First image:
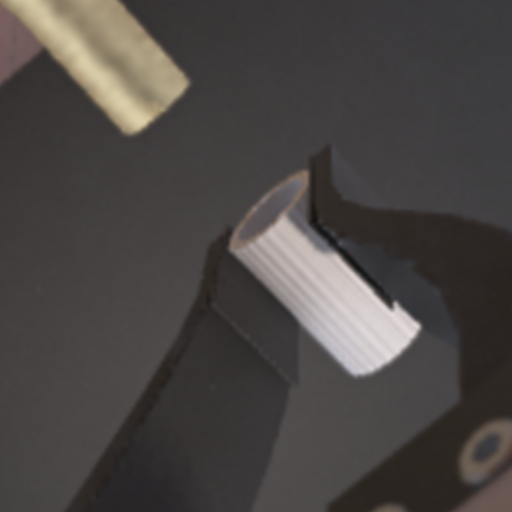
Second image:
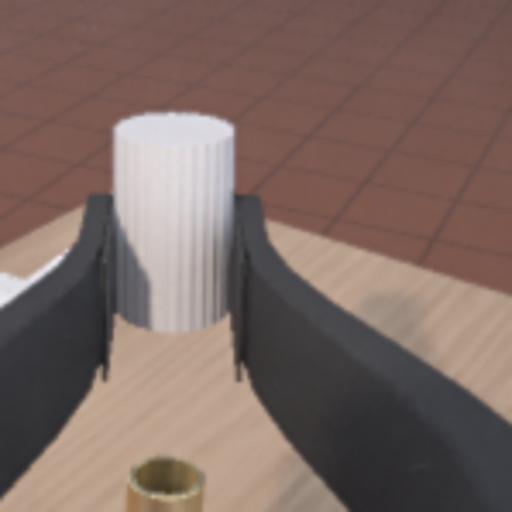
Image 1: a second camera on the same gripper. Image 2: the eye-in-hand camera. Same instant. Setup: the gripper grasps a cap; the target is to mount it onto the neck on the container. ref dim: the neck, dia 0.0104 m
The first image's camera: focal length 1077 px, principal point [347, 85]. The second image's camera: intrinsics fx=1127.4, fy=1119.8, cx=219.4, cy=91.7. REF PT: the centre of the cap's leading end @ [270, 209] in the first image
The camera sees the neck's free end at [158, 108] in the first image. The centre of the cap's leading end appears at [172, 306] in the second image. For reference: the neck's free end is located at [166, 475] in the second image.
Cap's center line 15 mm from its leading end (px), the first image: [341, 284]
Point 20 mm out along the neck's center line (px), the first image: [258, 220]
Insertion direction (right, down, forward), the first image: [-0.62, -0.74, -0.25]
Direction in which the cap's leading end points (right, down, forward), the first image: [-0.66, -0.72, -0.21]
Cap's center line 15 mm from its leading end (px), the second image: [173, 202]
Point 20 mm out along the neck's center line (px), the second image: [174, 338]
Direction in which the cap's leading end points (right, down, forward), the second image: [-0.02, 0.97, 0.25]
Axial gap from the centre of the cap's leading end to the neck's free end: 22 mm
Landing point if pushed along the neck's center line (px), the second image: [163, 451]
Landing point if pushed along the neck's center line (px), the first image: [165, 92]

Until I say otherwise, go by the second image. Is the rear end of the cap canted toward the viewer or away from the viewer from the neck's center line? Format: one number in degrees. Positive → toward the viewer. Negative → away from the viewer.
2

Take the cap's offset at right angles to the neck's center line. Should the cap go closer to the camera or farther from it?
Closer

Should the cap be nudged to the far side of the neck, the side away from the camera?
No
